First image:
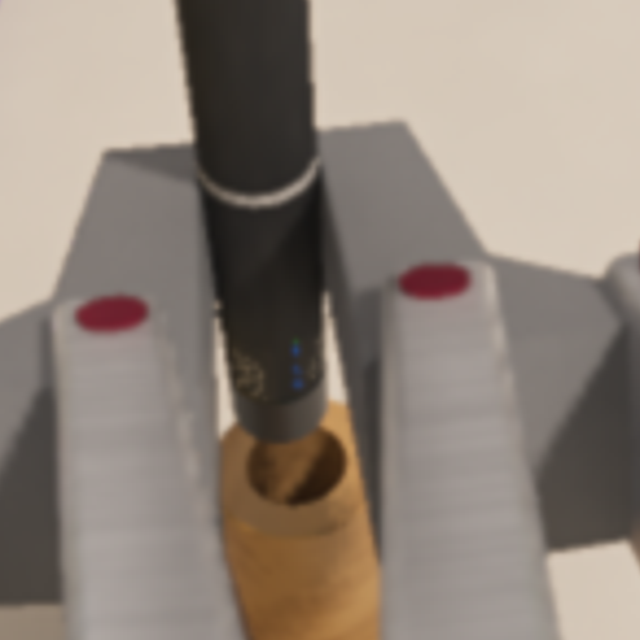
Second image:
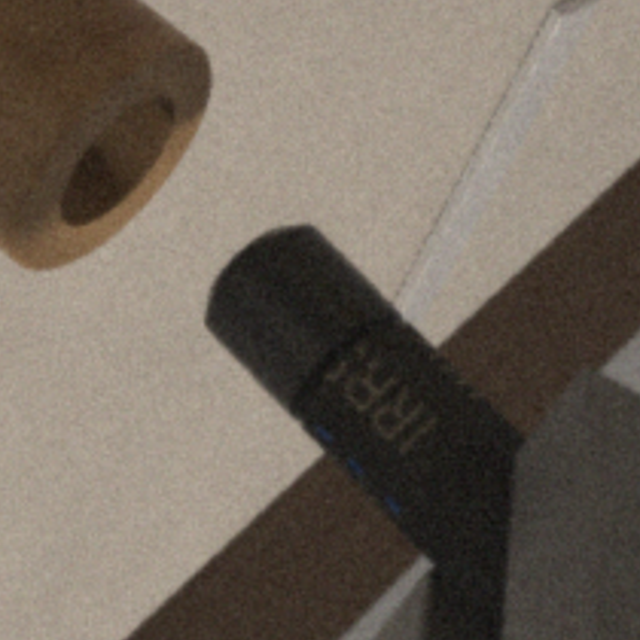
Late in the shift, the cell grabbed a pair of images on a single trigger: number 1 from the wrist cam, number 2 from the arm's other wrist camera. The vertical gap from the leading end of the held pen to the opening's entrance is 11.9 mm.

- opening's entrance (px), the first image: (296, 463)
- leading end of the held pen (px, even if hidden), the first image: (280, 406)
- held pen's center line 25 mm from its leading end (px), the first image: (267, 270)
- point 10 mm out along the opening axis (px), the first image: (285, 410)
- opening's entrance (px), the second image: (118, 161)
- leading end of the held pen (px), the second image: (252, 269)
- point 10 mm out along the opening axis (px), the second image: (234, 253)
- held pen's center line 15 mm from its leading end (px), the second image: (410, 430)
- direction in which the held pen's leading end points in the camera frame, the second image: [-0.70, -0.68, 0.22]
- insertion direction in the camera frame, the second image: [-0.78, -0.61, 0.14]
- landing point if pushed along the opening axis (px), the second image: (115, 159)
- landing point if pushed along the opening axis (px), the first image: (293, 469)

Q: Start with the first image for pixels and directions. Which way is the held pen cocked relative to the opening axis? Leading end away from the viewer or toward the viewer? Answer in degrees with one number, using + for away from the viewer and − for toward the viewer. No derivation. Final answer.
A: +7

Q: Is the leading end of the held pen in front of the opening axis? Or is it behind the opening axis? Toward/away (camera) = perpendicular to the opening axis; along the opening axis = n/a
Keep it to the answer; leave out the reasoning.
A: in front

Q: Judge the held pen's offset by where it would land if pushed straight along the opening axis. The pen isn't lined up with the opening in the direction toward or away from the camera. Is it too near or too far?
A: Too near

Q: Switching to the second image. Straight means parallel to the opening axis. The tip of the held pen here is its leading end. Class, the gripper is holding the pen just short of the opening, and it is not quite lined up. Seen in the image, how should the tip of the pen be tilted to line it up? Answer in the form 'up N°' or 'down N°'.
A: down 7°

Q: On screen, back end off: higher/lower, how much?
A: Lower, 7°
